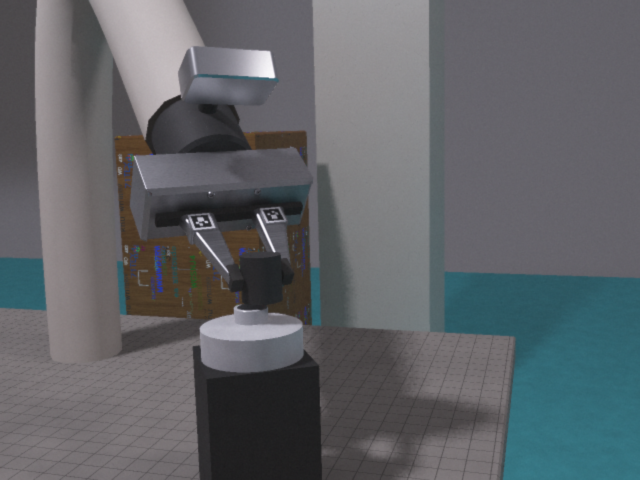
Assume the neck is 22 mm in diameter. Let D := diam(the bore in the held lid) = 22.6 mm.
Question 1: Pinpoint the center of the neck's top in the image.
x=250, y=306
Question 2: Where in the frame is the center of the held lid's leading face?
x=262, y=300
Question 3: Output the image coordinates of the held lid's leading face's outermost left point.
x=241, y=302
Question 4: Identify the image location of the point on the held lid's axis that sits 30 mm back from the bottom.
x=260, y=255
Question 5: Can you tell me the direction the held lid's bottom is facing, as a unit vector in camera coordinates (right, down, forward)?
[0.04, 0.99, 0.14]
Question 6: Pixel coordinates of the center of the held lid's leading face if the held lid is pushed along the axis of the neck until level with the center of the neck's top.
x=262, y=305
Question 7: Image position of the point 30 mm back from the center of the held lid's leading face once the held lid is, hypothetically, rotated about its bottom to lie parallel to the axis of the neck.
x=260, y=255
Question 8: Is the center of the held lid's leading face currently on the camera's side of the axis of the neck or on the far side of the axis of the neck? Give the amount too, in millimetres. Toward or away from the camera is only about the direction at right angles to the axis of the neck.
Can't tell exactly from this view: somewhere between 7.0 mm to the camera's side and 5.0 mm to the far side. I'd look again from closer, or from another side.
